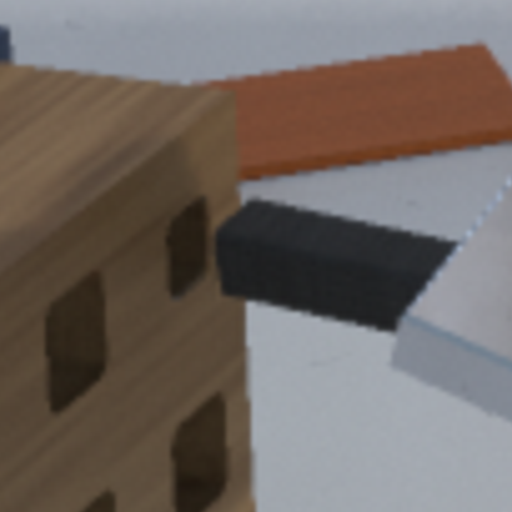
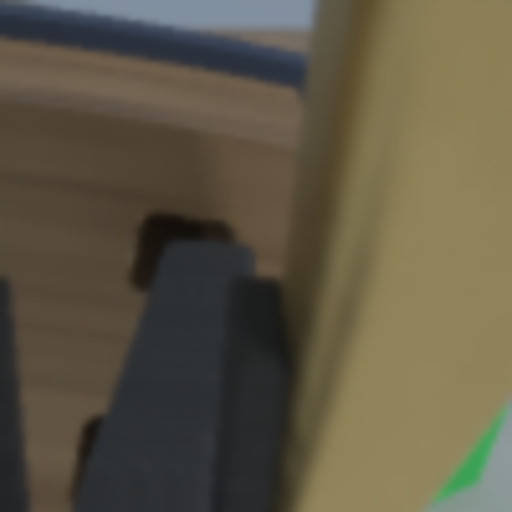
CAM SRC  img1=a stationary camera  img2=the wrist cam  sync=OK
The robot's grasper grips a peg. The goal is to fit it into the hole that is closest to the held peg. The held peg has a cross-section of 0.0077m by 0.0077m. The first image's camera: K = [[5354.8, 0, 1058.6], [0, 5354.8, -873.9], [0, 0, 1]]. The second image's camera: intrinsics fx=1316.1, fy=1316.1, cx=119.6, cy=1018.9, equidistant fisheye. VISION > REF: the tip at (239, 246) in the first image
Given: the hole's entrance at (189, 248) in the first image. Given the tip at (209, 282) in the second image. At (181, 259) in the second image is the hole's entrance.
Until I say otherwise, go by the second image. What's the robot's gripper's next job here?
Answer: Swing the peg's tail end 9° right and 4° to the far side, pivoting on its tip. Twist it 11° clockwise, as seen from its tail end. Move the peg 2 mm left and 1 mm to the near side. Then slide it straight in.
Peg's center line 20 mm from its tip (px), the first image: (404, 283)
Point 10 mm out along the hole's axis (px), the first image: (279, 260)
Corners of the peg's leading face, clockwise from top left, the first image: (210, 233), (256, 193), (268, 258), (222, 300)
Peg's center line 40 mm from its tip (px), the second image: (154, 497)
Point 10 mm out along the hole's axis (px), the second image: (188, 300)
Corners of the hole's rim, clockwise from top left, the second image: (144, 210), (236, 227), (216, 306), (127, 291)
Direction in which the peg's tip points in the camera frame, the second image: [0.14, -0.78, 0.61]
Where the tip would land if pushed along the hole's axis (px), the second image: (205, 264)
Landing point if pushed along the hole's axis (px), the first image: (199, 241)

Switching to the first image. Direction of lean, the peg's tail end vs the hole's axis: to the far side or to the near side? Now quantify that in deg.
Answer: Near side, 8°

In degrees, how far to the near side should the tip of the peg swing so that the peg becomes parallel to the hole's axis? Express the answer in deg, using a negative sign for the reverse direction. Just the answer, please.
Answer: +8
